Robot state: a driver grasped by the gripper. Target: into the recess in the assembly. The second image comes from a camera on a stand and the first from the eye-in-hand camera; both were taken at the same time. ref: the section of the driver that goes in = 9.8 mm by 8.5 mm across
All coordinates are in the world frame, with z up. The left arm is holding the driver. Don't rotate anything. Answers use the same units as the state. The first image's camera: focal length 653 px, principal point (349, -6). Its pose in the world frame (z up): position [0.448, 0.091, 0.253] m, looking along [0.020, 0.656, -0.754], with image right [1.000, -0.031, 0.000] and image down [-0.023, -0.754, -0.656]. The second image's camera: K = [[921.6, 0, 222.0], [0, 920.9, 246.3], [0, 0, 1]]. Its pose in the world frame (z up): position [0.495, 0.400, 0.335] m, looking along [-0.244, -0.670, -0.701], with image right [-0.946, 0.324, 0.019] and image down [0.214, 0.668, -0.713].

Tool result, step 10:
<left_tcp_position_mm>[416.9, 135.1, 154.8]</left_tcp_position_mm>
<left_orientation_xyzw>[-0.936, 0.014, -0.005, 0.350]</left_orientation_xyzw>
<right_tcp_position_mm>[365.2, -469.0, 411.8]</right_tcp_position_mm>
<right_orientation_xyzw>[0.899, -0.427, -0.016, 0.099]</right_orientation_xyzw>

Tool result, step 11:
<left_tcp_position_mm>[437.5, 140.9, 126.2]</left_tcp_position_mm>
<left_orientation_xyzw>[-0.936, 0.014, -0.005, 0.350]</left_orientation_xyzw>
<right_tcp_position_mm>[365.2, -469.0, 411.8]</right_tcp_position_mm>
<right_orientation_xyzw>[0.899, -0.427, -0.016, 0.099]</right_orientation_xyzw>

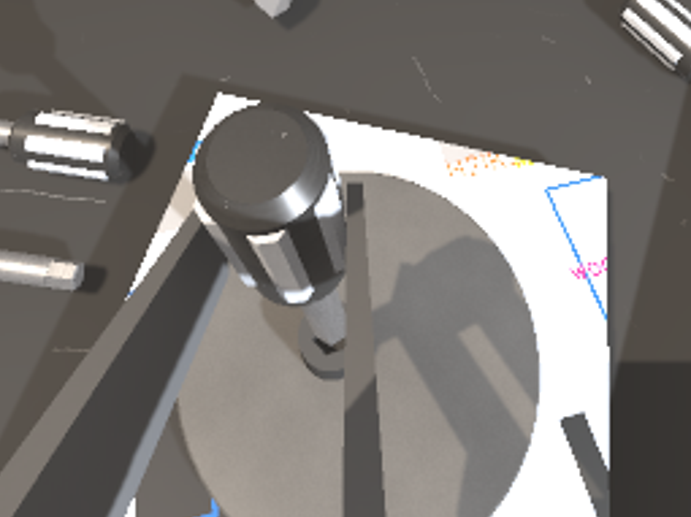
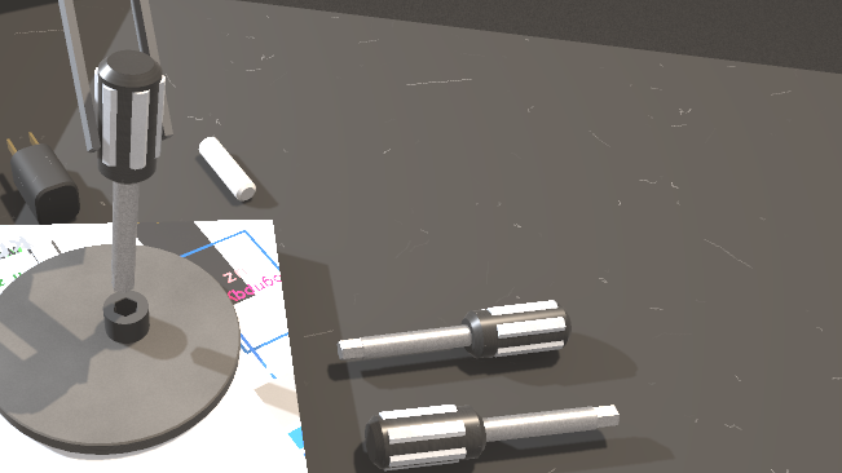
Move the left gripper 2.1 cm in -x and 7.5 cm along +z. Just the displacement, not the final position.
[-21.0, 0.0, 75.0]
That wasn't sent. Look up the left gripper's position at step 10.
[416.9, 135.1, 154.8]
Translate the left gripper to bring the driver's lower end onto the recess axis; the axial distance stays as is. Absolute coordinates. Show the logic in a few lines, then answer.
Now at [437.5, 140.9, 126.2]
Move by [-0.4, 1.0, 0.0]
x: 437.5 - 0.4 = 437.1
y: 140.9 + 1.0 = 141.9
z: 126.2 + 0.0 = 126.2
=> [437.1, 141.9, 126.2]
